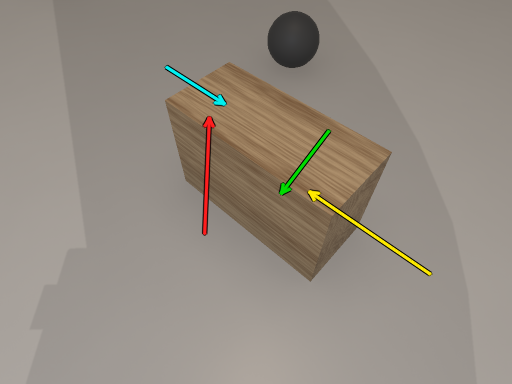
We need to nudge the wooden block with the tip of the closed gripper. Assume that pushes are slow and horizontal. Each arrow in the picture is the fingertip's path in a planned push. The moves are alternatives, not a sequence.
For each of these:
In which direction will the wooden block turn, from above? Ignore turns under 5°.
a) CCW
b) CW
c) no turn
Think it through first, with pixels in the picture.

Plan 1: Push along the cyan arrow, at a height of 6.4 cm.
Center of mass: (268, 169)
Path: (166, 67) to (224, 103)
The line of the push goes through the center of mass.
That leaves almost no lever to turn it.
Answer: c

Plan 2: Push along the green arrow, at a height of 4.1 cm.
Center of mass: (268, 169)
Path: (328, 131) to (281, 193)
Looking along the push, its line passes 1.7 cm left of the center of mass.
Pushing on the left turns it clockwise.
Answer: b

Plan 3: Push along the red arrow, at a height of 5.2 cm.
Center of mass: (268, 169)
Path: (204, 233) to (209, 118)
Looking along the push, its line passes 3.4 cm left of the center of mass.
Pushing on the left turns it clockwise.
Answer: b
